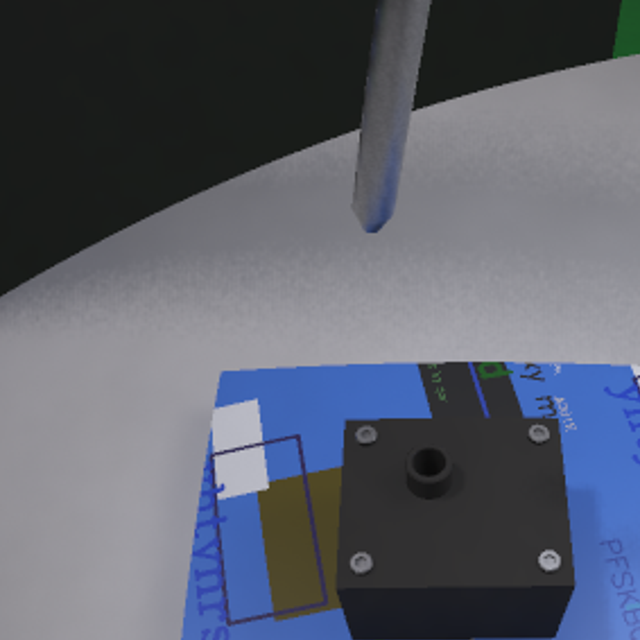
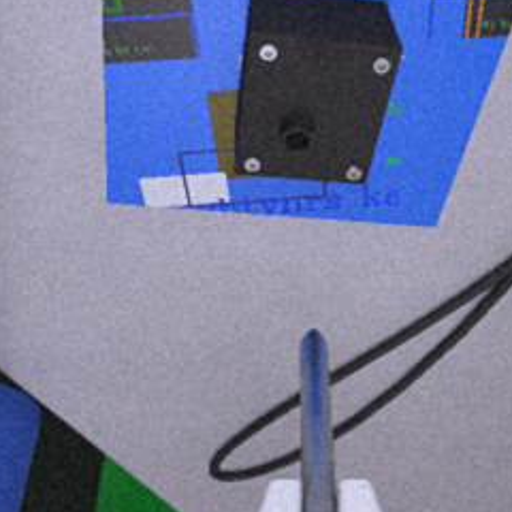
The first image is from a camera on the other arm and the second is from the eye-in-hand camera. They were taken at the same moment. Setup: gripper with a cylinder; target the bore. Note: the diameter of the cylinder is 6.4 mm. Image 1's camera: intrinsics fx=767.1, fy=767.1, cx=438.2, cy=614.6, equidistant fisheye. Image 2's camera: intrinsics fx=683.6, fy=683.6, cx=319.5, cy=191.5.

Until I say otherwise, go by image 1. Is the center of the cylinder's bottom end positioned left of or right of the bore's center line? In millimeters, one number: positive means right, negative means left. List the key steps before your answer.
Tip at [371, 228], bore at [428, 461]
Gap along the axis ≈ 67.4 mm
Pushed straight in, it lands at [394, 466]
Its miss has a component of 34.6 px left
Scale that way ≈ 4.53 px/mm
Offset = 34.6 / 4.53 = 7.6 mm
=> -7.6
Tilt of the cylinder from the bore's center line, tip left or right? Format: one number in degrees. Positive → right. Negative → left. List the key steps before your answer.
Tip at [371, 228]
30 mm back along its center line: [396, 48]
If it were straight, that would be at [355, 55]
The difference has a component of 41.1 px right
At about 8.06 px/mm, that's 41.1 / 8.06 = 5.1 mm
Its tail end leans asin(5.1 / 30) = 10° that way, so its tip points left
=> -10
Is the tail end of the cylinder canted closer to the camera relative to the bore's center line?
no
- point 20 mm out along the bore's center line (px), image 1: [427, 407]
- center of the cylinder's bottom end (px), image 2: [313, 332]
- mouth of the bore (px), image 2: [297, 142]
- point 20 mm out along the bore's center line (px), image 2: [301, 183]
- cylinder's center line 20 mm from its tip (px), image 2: [315, 396]
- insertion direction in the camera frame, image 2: [-0.08, -0.64, 0.76]
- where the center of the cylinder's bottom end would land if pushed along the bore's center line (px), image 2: [296, 162]
